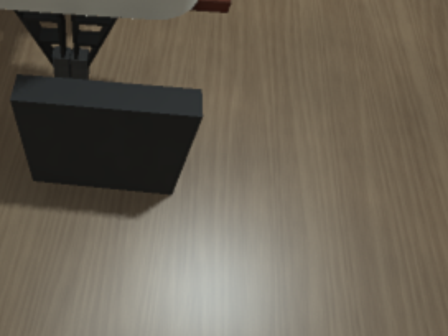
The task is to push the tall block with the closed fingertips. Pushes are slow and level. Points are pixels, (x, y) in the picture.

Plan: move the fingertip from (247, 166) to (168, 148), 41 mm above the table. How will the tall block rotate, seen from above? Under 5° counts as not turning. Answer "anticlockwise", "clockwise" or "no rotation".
no rotation
